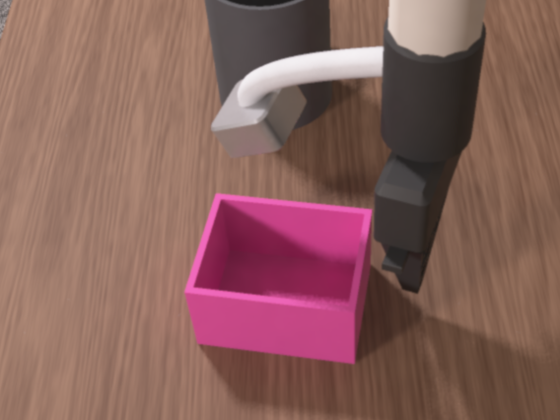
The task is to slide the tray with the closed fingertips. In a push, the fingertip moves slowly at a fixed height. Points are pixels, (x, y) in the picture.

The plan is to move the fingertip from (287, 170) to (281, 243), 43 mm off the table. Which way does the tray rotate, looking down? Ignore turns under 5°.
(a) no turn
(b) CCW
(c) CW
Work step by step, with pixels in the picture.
In the picture, it goes mostly down.
The center of mass is at (284, 282). Projected to the push's height, it's at (282, 260).
The push's line passes through the center of mass.
Pushing down, through the center of mass, slides it with almost no turn.
Answer: a
